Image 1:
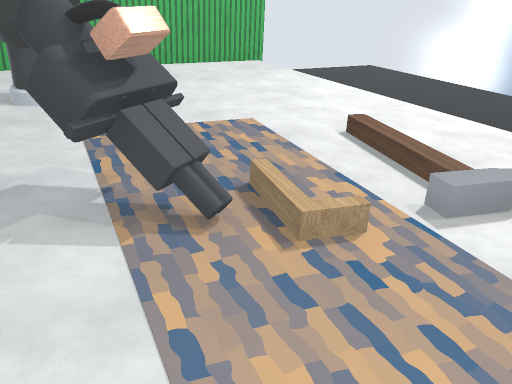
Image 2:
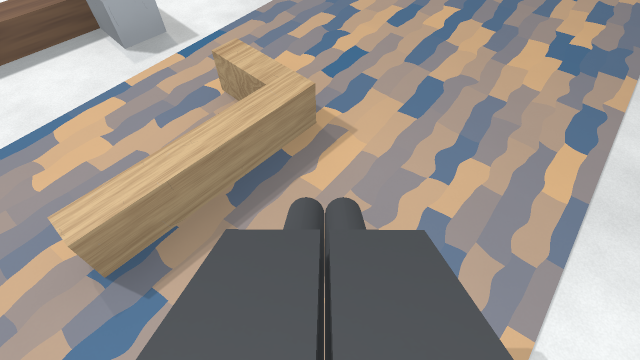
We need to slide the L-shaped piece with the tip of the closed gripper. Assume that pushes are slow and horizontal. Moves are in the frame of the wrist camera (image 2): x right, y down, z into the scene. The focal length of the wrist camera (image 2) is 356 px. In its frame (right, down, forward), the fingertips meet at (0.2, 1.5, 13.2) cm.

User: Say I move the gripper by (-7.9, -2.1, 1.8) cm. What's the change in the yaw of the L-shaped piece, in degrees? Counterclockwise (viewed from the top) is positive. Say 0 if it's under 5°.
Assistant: -31
